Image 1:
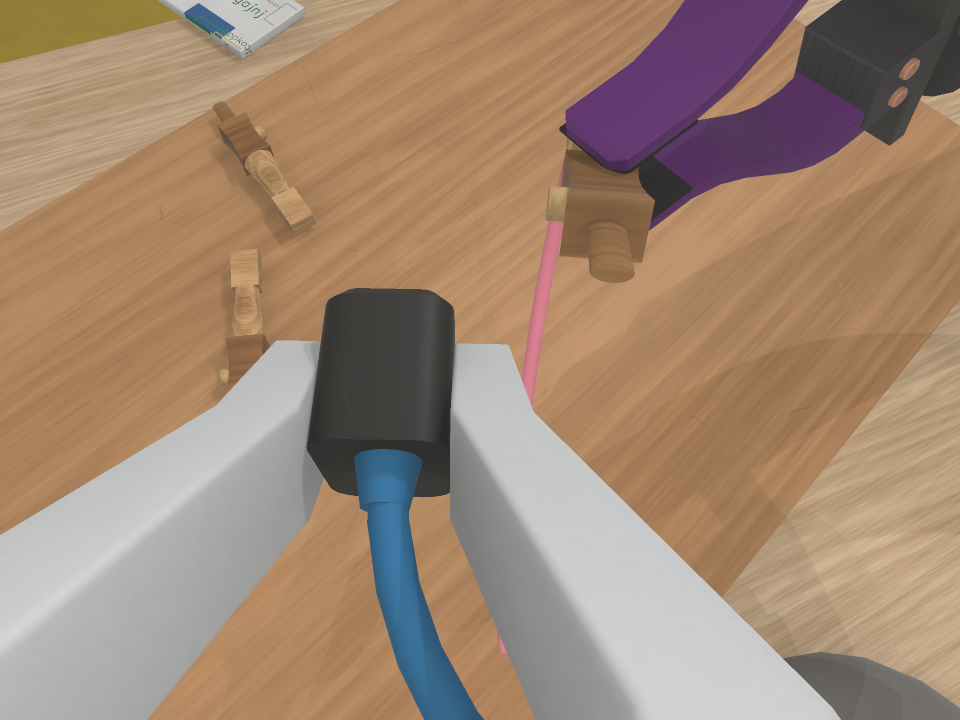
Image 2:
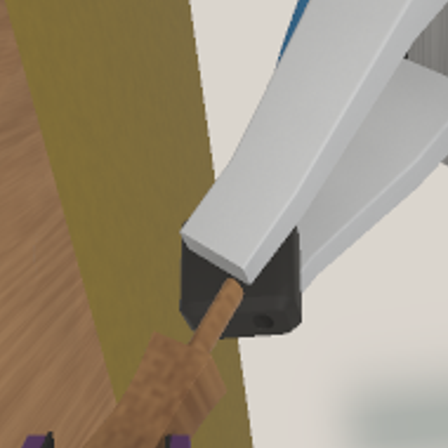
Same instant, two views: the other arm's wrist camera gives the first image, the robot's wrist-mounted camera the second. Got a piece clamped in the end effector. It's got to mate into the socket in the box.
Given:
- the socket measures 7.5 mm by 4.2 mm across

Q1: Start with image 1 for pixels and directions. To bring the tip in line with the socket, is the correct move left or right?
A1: left

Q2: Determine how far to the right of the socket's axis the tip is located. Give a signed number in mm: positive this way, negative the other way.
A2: +30.2

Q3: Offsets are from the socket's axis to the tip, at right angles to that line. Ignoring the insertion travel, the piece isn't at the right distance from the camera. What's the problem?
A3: It's too far from the camera.

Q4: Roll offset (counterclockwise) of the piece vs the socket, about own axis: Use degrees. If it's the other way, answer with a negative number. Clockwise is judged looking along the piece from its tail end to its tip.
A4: -0.1

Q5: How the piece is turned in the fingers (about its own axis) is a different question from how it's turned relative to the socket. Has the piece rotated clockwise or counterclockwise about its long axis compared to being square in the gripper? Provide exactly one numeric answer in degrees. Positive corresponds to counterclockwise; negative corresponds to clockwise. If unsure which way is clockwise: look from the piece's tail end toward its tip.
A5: +15.0

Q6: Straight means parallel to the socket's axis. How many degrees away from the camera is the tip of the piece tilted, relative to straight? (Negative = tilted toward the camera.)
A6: -27.7°

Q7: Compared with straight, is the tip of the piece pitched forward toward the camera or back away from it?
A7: The tip is pitched forward toward the camera.
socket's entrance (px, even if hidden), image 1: (399, 309)
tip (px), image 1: (612, 273)
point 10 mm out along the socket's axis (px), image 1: (403, 251)
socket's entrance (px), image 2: (262, 322)
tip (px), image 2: (234, 288)
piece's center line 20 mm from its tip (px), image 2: (177, 384)
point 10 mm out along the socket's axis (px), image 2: (263, 367)
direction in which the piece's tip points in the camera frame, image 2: [0.49, -0.82, 0.30]
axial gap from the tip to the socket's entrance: 6.6 mm
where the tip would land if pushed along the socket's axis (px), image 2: (235, 253)
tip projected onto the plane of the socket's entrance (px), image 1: (616, 312)

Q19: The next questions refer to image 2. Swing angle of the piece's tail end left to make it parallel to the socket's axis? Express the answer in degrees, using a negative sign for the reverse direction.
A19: -28.0

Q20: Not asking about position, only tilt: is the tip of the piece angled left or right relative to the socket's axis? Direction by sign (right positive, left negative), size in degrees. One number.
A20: +28.0
